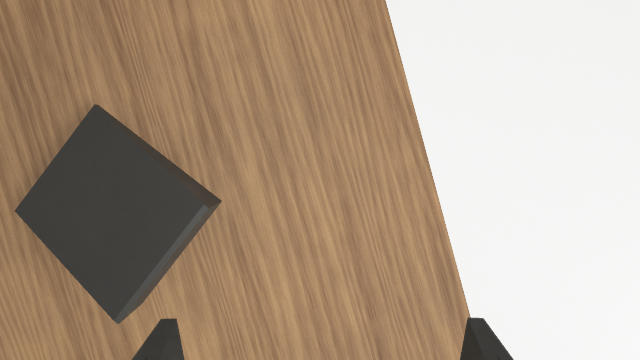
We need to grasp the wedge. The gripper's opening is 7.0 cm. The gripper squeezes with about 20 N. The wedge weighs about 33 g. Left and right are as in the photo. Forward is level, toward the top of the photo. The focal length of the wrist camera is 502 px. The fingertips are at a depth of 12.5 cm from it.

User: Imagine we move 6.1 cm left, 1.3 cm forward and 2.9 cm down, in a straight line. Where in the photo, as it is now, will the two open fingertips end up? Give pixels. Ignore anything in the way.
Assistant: [7, 262] and [237, 261]

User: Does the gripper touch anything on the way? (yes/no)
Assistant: no
